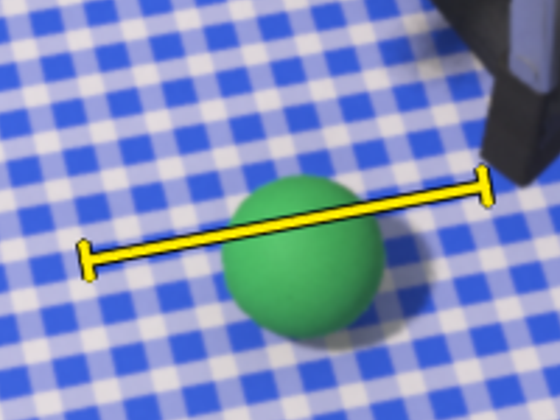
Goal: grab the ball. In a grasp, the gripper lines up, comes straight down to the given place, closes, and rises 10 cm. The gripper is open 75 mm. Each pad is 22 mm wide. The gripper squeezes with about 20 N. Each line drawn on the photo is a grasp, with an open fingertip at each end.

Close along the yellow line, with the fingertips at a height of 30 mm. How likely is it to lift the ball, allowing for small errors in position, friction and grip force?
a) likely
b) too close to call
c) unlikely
c
